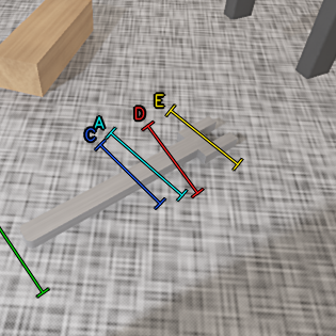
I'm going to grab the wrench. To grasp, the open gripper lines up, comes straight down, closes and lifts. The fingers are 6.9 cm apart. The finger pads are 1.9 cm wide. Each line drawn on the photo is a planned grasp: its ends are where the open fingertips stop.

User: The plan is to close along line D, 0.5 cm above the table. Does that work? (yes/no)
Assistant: yes
